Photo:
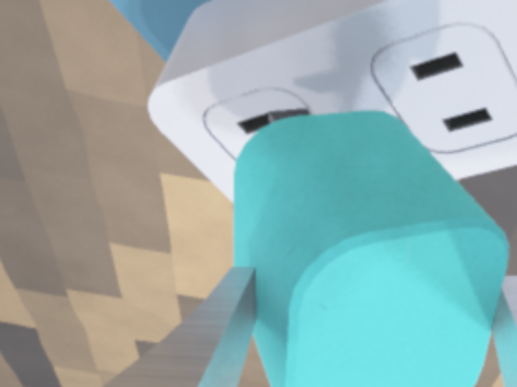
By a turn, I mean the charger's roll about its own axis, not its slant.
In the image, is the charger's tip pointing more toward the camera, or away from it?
away
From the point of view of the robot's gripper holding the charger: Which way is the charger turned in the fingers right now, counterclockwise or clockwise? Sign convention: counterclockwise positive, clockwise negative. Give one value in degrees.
-5
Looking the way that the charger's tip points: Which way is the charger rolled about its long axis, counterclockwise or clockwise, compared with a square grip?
clockwise
